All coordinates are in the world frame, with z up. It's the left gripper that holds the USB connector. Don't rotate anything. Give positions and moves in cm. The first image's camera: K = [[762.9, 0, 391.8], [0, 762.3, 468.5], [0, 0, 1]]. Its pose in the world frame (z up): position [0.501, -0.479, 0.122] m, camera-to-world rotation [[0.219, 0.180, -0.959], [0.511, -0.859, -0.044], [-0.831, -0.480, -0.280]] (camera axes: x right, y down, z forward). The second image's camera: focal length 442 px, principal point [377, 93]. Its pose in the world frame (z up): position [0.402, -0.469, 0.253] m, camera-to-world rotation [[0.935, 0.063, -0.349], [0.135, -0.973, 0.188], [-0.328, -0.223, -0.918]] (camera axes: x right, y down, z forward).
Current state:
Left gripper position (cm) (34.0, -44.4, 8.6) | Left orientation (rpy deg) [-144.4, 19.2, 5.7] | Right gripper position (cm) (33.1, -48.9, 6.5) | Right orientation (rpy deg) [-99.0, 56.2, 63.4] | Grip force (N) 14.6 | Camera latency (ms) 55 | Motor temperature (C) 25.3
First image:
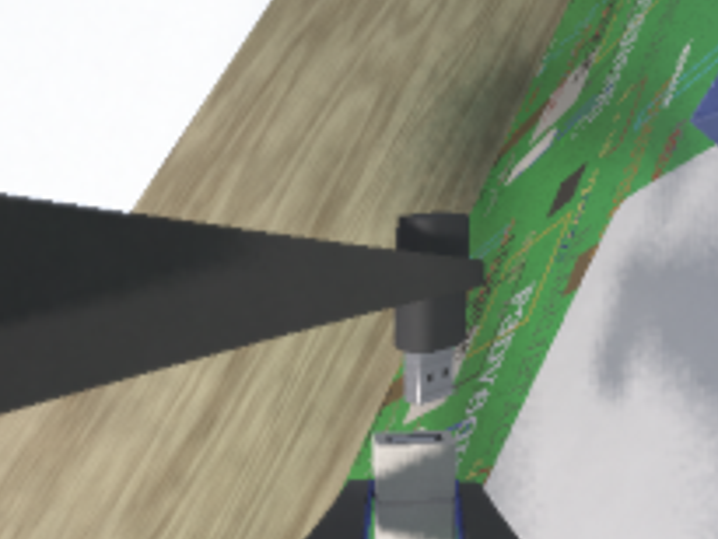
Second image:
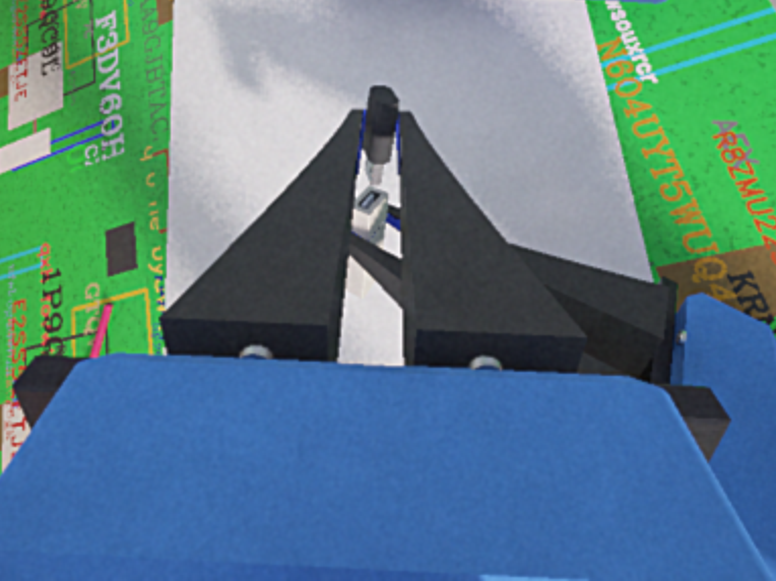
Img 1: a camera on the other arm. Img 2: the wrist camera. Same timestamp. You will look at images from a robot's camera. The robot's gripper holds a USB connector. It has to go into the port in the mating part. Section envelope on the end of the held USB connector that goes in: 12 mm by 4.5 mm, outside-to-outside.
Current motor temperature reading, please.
25.3 C
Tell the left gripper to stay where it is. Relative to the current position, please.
(0.0, 0.0, 0.0)
